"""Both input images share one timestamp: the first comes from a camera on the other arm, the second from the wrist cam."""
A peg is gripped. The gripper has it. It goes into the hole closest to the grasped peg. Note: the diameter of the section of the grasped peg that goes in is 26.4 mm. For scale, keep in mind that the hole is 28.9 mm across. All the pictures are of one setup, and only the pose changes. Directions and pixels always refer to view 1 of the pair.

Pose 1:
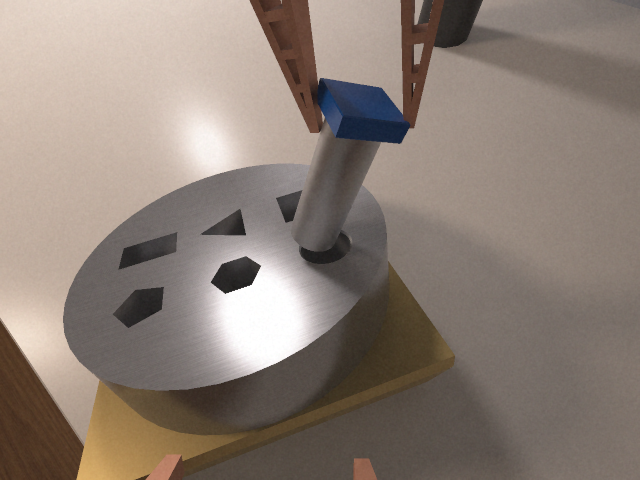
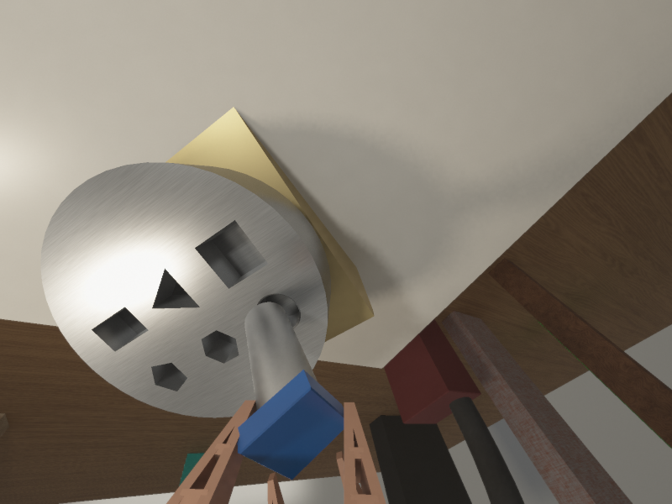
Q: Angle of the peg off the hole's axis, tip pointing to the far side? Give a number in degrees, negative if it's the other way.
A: 11
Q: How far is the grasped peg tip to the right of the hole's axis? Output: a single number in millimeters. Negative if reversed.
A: -5.2
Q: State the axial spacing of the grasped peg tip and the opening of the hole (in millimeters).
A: 8.0 mm

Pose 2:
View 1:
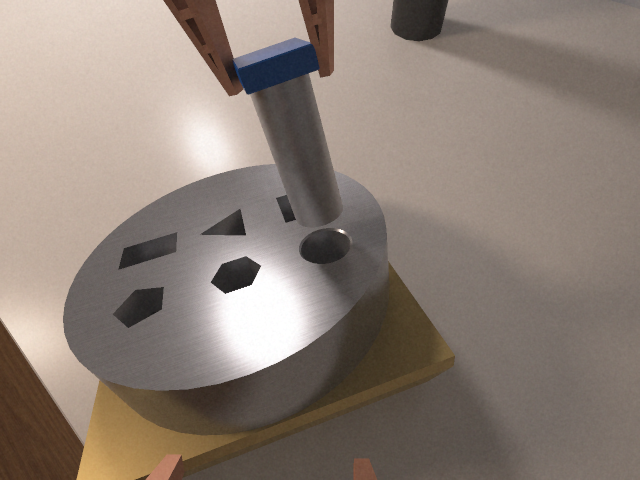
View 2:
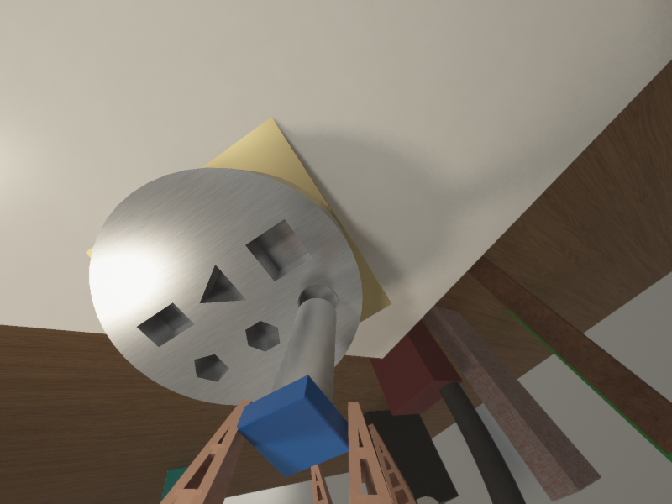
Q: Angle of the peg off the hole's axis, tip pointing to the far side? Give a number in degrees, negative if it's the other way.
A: -2
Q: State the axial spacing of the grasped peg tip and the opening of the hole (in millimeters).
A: 21.3 mm
